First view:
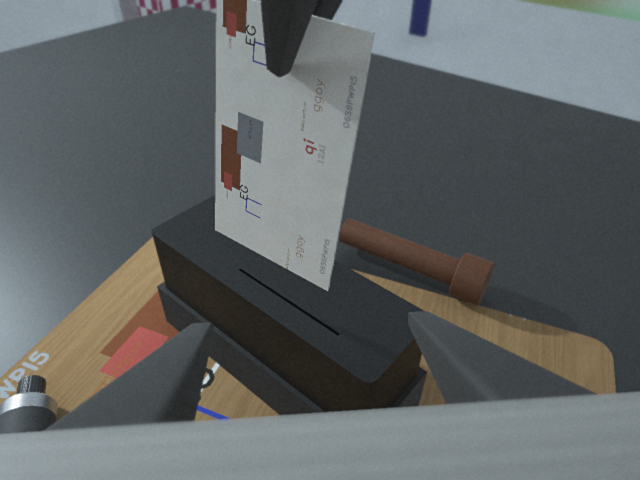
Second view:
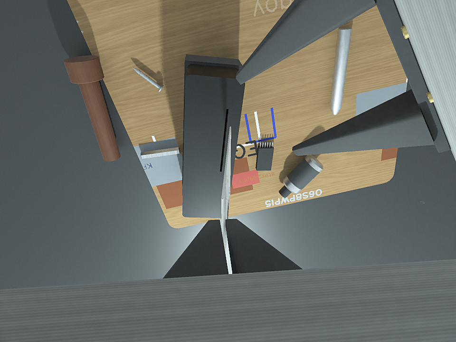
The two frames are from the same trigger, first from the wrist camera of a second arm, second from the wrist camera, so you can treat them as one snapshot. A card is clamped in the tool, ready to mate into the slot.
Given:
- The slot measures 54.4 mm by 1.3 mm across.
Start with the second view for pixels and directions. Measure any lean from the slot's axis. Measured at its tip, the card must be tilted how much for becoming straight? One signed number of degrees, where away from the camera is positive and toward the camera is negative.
-4°
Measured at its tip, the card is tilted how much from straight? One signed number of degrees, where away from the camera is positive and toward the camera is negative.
+4°
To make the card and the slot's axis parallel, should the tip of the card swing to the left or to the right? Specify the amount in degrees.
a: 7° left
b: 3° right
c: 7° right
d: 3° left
a
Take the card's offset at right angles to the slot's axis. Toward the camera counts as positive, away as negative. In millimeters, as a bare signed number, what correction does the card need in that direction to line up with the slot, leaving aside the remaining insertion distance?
5.6
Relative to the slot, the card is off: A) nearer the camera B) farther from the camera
B
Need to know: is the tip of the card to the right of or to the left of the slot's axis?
right
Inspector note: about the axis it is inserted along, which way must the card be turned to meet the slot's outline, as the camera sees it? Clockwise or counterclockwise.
clockwise
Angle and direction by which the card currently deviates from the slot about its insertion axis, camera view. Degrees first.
6° counterclockwise
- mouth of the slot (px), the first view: (286, 299)
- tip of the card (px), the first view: (268, 258)
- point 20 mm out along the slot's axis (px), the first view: (284, 262)
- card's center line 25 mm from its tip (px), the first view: (273, 200)
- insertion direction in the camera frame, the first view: [-0.01, 0.77, 0.63]
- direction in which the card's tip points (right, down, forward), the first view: [-0.13, 0.82, 0.56]
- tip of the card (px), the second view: (230, 161)
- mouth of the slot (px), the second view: (223, 142)
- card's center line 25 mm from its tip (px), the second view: (228, 178)
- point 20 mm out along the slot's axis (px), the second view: (226, 154)
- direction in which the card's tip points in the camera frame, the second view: [0.05, -0.50, 0.86]
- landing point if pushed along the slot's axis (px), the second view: (227, 148)
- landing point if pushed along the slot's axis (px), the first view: (271, 298)
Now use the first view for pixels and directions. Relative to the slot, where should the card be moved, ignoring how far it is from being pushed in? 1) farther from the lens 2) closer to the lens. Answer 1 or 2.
2
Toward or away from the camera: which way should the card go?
Toward the camera
